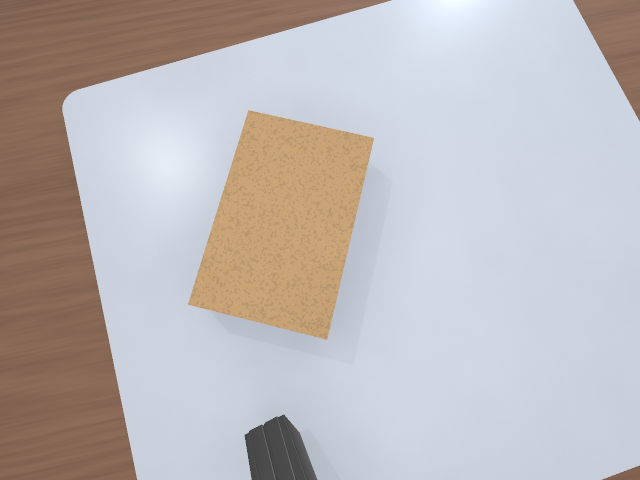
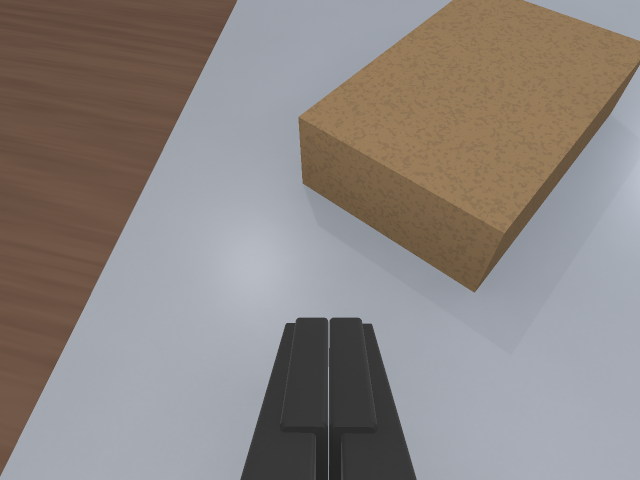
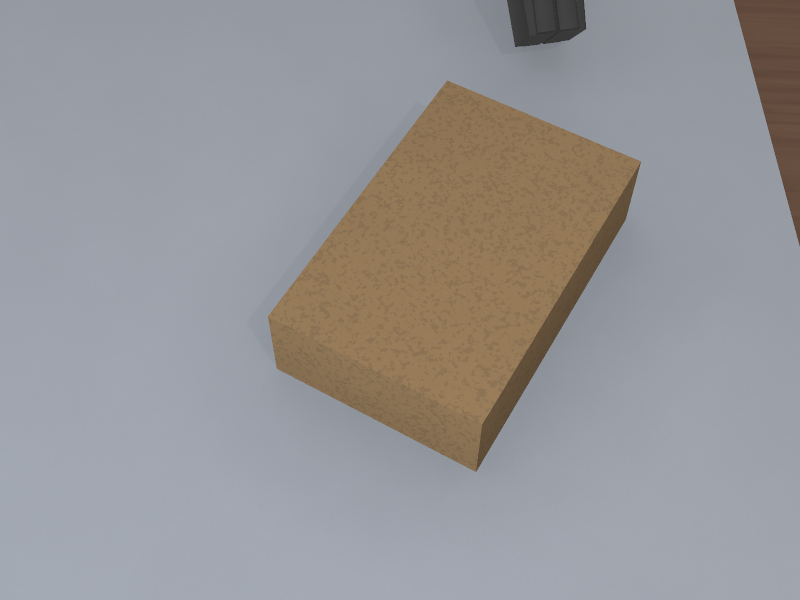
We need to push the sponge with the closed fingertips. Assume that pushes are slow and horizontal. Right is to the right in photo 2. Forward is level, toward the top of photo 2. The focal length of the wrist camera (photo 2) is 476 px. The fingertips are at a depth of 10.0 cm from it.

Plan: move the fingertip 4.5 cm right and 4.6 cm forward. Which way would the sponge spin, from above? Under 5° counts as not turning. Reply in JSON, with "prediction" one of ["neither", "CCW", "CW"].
{"prediction": "CCW"}

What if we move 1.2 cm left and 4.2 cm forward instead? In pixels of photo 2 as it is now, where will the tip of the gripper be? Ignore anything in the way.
(279, 215)
